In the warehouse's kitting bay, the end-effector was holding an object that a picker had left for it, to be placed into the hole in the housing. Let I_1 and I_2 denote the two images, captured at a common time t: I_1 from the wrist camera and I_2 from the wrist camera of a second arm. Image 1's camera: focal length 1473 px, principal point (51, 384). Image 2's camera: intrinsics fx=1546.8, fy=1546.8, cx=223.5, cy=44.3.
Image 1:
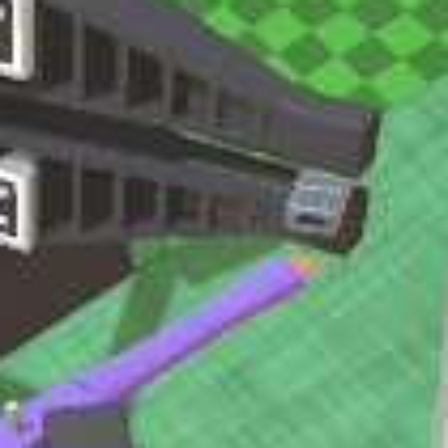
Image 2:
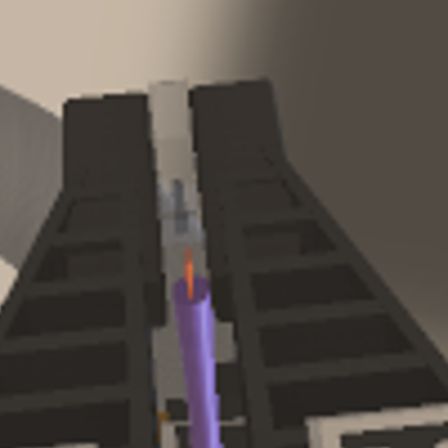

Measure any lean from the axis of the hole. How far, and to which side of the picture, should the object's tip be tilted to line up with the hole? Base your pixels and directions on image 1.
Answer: 26.7° to the left
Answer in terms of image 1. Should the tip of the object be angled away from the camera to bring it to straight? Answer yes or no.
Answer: yes
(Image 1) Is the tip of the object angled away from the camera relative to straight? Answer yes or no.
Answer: no
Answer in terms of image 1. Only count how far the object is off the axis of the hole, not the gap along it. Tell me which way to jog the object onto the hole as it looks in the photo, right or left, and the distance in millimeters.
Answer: Left, 1.6 millimeters
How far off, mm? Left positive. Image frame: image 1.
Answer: -1.6 mm
